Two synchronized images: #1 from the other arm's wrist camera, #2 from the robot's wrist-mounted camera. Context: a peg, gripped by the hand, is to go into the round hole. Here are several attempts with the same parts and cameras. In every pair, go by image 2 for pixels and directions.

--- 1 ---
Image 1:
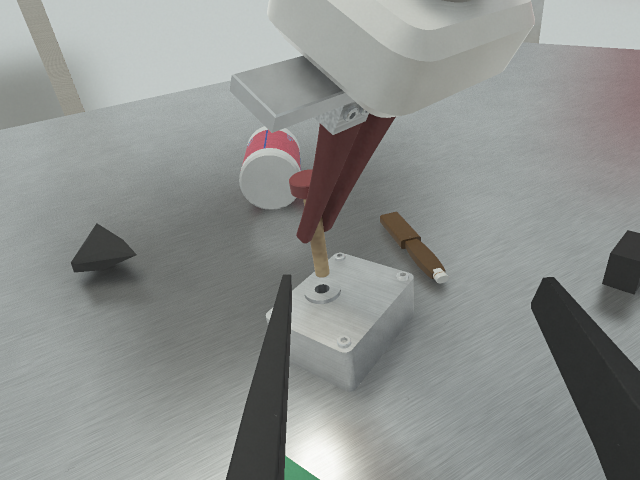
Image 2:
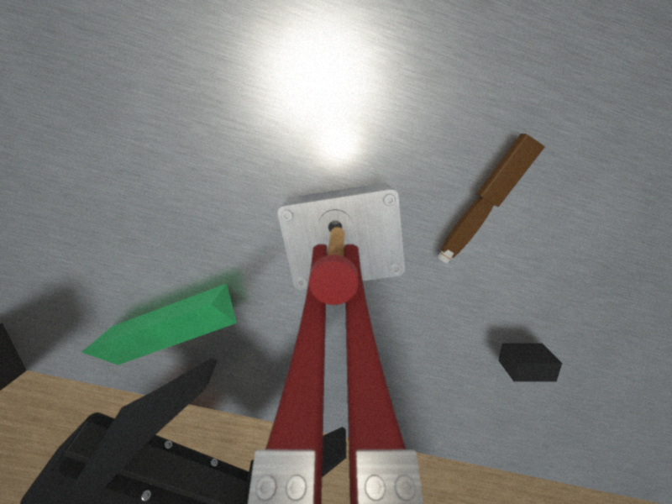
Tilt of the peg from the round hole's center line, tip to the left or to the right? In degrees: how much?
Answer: 2° right

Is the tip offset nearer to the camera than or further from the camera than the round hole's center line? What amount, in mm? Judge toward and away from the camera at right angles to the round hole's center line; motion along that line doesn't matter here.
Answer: 0.8 mm further

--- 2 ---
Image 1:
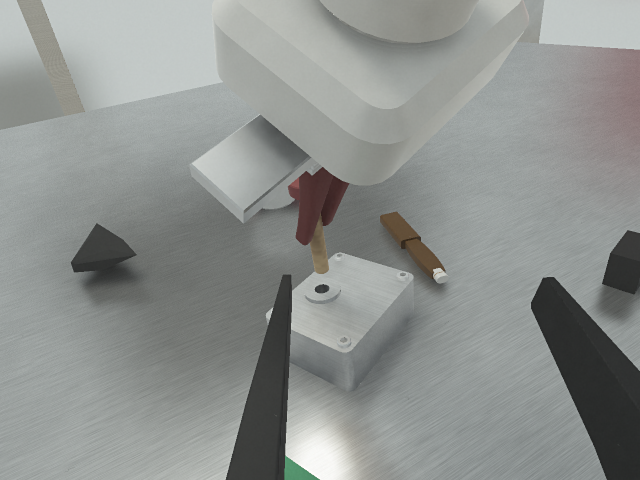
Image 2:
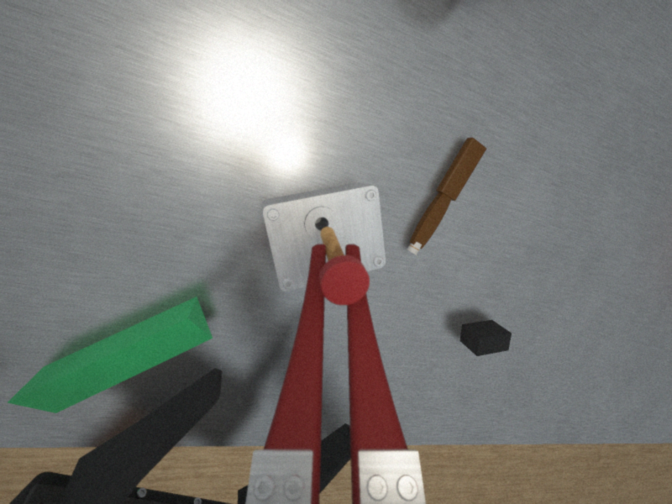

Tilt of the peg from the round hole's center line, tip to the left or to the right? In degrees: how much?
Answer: 6° right

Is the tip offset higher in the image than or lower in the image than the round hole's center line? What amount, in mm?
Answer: 2.3 mm lower

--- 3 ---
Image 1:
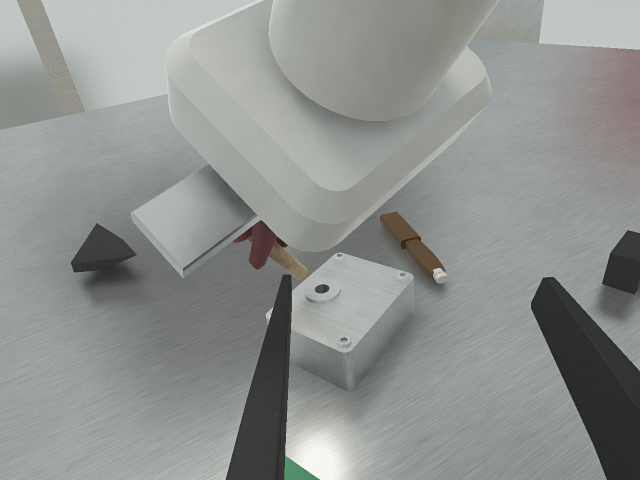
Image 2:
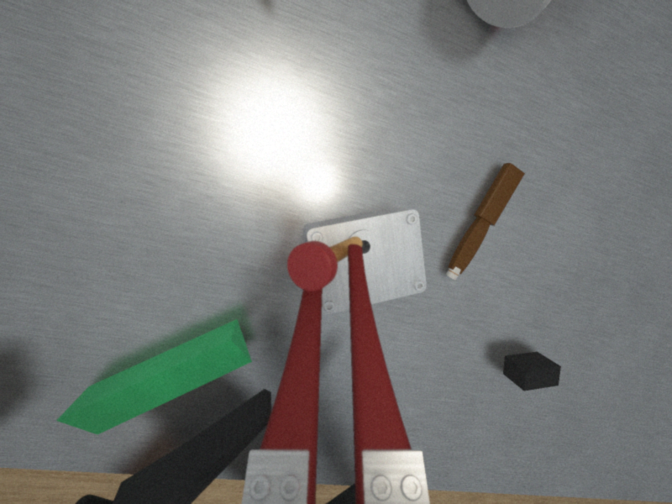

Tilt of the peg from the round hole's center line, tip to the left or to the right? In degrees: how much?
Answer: 33° right

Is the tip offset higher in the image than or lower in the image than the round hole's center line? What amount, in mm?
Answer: 4.8 mm higher

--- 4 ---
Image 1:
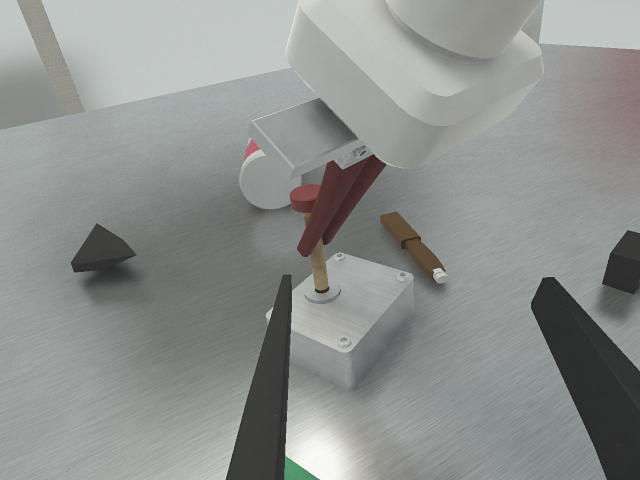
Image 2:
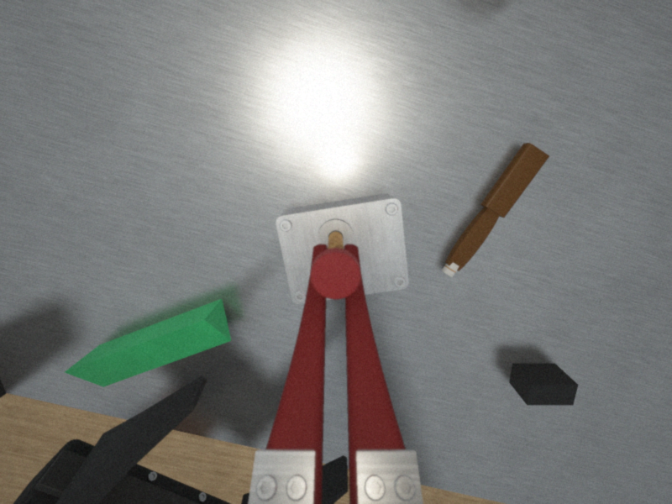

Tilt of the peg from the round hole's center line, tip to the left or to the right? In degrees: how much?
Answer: 0°

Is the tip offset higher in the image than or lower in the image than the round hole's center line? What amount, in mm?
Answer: 0.0 mm

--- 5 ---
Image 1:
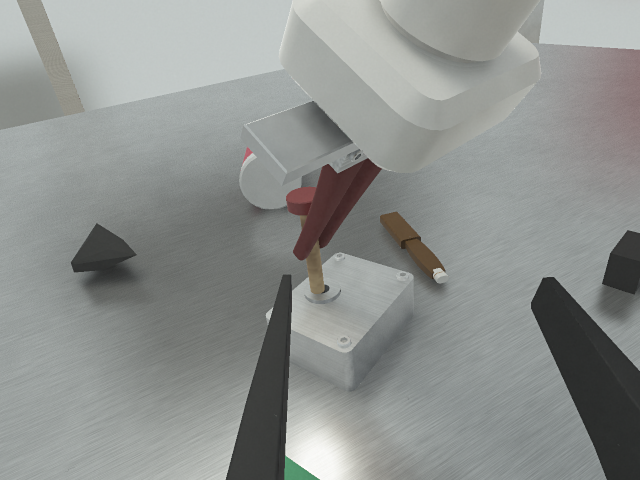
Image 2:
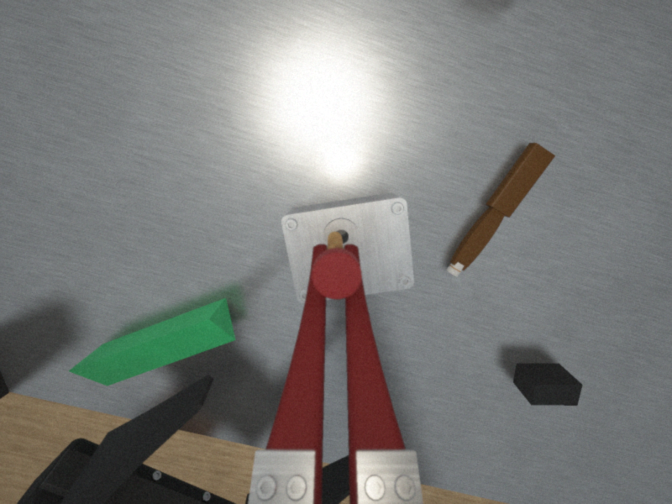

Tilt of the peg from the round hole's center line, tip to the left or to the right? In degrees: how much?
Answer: 1° left

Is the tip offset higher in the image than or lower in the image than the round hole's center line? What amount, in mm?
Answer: 0.5 mm lower

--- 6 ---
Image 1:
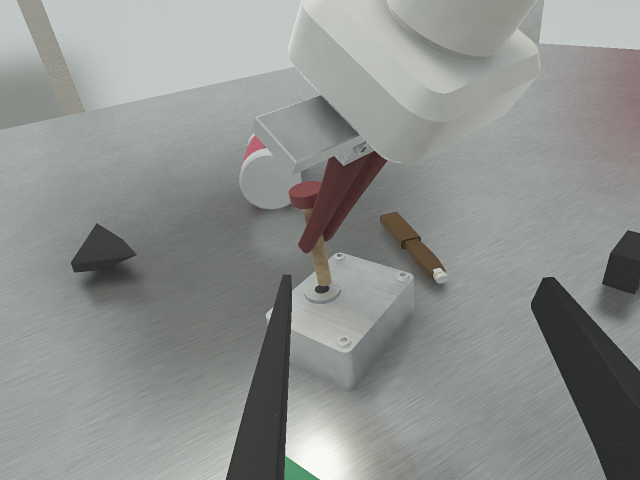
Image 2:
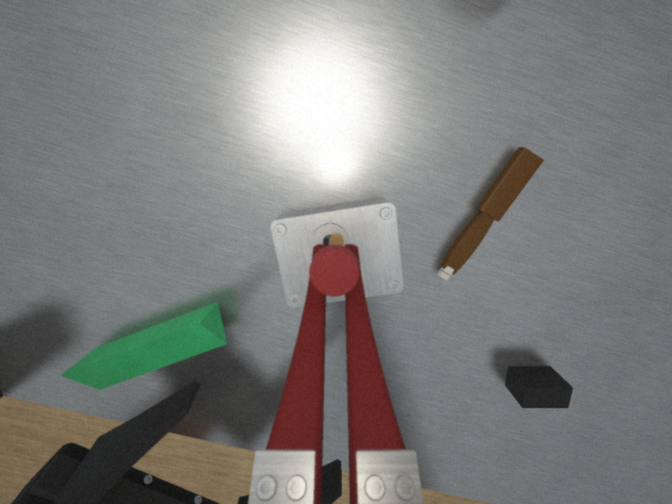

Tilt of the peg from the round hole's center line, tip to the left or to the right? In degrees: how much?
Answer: 1° right

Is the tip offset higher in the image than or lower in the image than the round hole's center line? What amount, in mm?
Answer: 1.1 mm higher
